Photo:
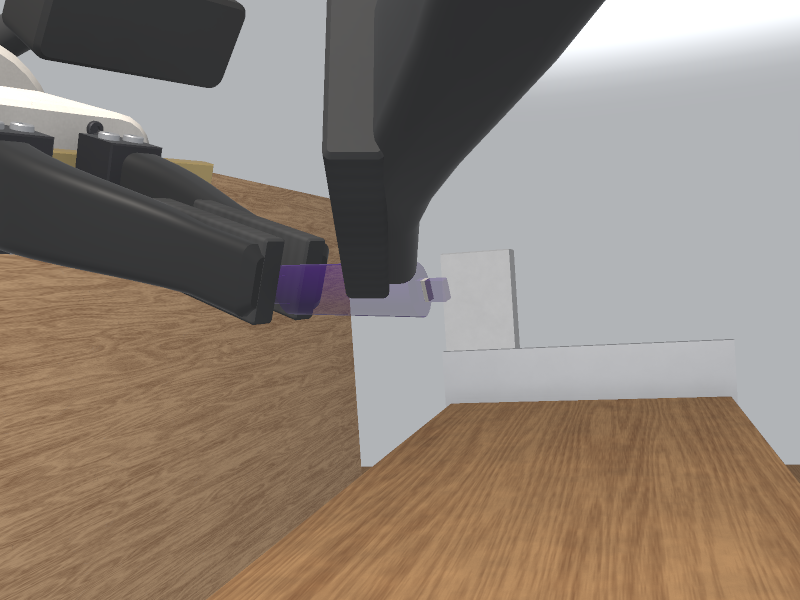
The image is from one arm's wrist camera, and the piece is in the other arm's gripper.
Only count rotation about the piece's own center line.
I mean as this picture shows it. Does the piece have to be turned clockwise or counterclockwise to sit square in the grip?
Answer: clockwise
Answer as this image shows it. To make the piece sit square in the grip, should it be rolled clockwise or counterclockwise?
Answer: clockwise
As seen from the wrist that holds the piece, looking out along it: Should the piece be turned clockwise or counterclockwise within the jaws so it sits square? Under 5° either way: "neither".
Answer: counterclockwise
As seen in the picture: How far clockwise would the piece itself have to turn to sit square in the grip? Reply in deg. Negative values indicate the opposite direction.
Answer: 18
